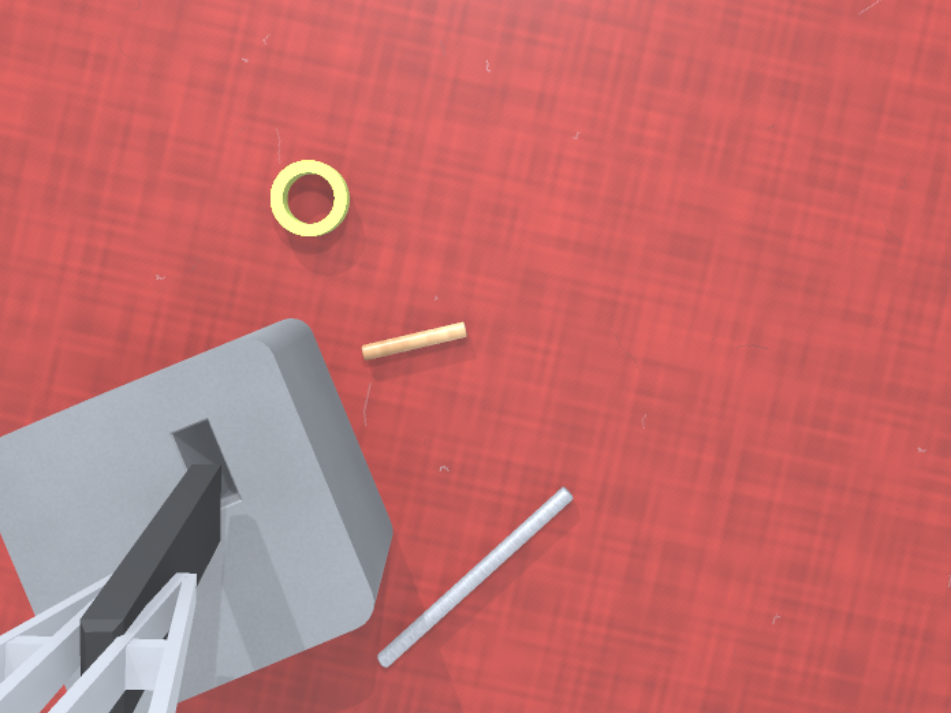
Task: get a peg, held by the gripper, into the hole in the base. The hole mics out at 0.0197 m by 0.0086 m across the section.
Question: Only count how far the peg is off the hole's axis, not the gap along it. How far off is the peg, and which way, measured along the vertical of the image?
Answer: 5.6 mm toward the bottom
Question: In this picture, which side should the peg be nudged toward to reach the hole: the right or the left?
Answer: It should be nudged toward the left.
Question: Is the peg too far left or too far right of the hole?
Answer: right
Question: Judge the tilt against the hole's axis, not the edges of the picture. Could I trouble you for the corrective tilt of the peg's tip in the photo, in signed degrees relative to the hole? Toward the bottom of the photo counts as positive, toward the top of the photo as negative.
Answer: +6°
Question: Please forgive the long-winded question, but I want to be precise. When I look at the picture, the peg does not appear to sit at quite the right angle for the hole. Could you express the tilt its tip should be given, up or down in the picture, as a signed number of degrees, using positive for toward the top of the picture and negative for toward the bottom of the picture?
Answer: -6°
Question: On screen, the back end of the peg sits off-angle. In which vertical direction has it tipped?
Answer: Down
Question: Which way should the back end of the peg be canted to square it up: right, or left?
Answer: It should be canted left.
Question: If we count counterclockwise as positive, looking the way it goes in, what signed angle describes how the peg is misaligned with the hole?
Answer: -24°
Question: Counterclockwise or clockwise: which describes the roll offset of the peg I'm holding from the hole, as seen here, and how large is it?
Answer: Clockwise, 24°.
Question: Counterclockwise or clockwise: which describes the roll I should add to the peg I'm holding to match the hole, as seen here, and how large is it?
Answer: Counterclockwise, 24°.
